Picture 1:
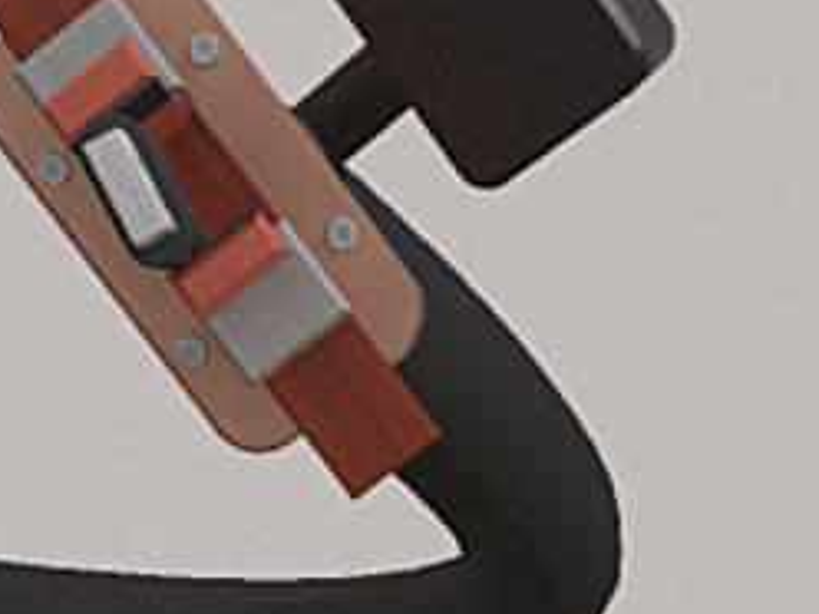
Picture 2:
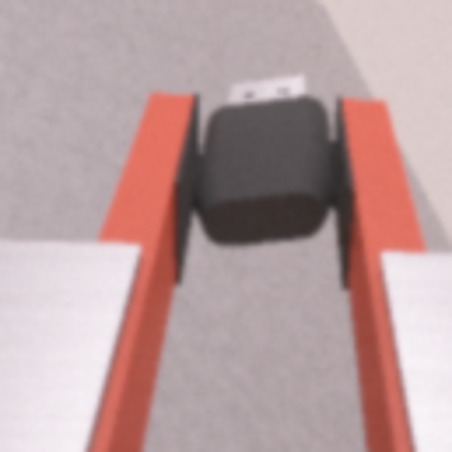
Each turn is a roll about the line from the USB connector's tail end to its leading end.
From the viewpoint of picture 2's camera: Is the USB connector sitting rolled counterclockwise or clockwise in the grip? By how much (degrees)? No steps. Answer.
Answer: Counterclockwise, 10 deg
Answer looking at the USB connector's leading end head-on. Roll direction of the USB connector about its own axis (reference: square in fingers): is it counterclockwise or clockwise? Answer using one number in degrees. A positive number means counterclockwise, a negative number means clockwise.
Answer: -10
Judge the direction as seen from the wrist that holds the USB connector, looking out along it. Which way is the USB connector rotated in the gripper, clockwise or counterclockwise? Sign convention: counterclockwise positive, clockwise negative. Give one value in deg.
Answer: 10
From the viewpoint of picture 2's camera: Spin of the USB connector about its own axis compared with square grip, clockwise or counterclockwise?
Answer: Counterclockwise
